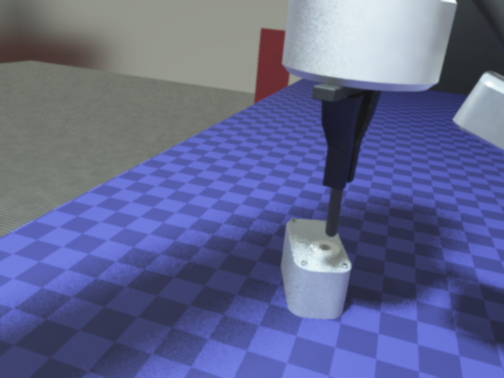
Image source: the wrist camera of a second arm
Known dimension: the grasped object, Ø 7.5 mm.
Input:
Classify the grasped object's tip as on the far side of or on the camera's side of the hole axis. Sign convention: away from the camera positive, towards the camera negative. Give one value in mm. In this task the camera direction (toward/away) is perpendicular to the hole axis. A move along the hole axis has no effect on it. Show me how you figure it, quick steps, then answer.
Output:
Bottom at [330, 236], hole at [324, 247]
Gap along the axis ≈ 10.5 mm
Pushed straight in, it lands at [327, 250]
Its miss has a component of 2.9 px towards the camera
Scale that way ≈ 0.75 px/mm
Offset = 2.9 / 0.75 = 3.9 mm
Answer: -3.9
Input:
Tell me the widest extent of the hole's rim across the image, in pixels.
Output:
12
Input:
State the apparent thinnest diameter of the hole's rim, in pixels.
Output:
6
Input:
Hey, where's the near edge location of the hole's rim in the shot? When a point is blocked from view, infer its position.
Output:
[324, 250]
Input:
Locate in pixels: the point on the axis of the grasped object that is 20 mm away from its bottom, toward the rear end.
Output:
[334, 207]
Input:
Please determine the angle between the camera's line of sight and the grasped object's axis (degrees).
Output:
64
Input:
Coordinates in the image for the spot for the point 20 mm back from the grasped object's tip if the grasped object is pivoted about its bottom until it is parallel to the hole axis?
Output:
[335, 207]
